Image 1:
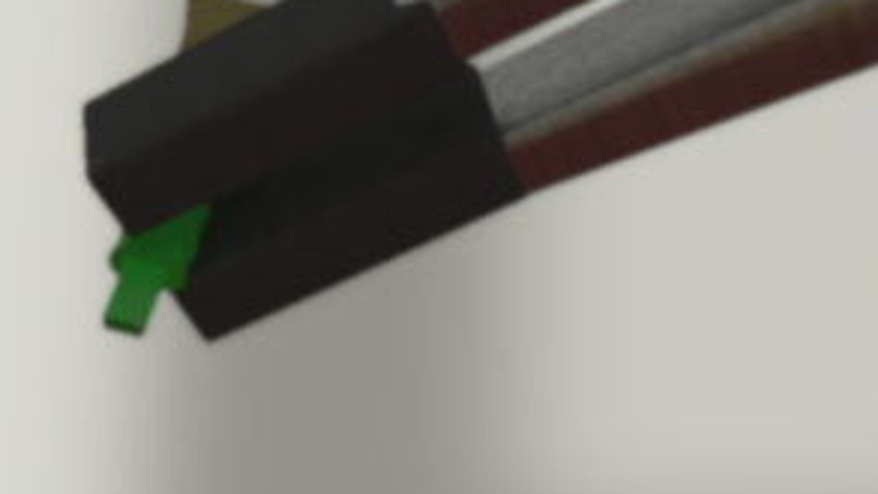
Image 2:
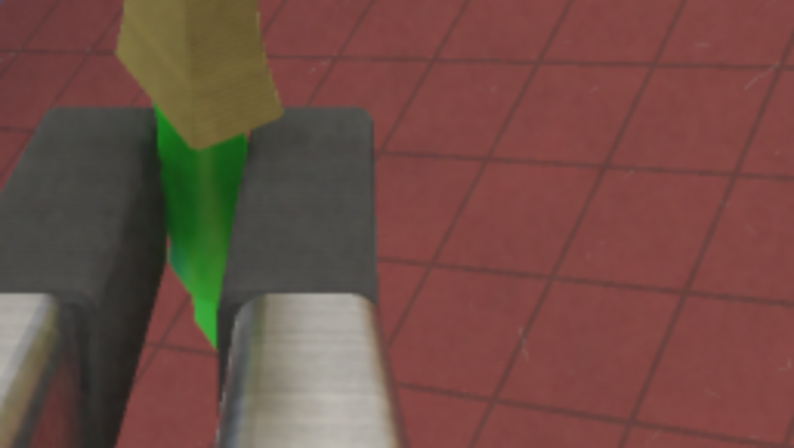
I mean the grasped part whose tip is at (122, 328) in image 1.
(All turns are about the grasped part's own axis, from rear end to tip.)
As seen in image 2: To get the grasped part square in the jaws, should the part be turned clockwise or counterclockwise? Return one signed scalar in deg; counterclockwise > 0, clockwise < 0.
-32
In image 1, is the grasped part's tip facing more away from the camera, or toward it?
Toward
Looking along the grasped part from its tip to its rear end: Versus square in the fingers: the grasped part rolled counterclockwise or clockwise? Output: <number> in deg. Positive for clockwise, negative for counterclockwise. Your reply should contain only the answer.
32
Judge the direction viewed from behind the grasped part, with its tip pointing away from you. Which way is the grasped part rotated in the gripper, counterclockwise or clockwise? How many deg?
32° counterclockwise
